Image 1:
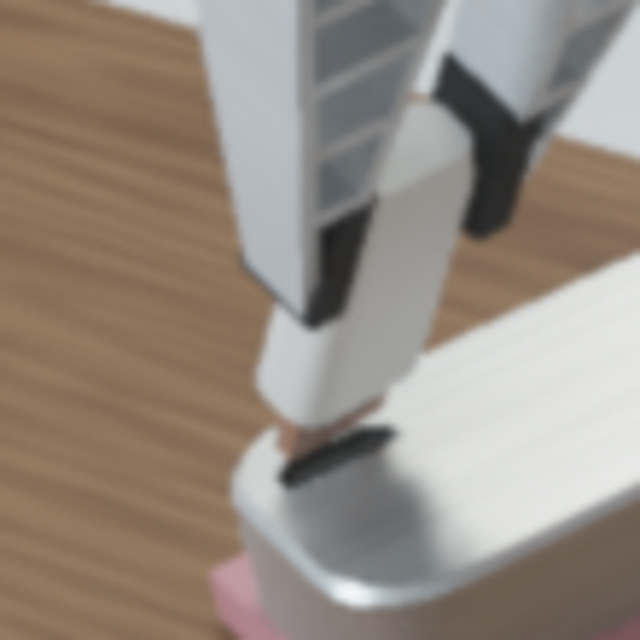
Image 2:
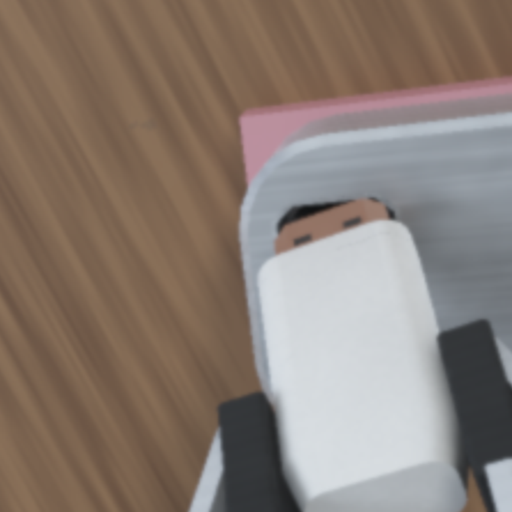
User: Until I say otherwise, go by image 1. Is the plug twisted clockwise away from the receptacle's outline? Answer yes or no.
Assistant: No
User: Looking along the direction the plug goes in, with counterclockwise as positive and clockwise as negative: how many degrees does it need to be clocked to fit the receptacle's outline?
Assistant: -12.0°
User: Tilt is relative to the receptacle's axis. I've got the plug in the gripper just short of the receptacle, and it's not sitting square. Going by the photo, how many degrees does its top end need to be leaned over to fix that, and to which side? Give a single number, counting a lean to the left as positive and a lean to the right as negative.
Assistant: 17.8°
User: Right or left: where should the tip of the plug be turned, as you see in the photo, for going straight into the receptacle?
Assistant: right
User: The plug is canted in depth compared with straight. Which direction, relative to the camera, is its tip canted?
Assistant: Away from the camera
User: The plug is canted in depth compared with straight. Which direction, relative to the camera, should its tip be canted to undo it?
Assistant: Toward the camera
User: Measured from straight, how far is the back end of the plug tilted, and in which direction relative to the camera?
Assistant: 18.8°, toward the camera
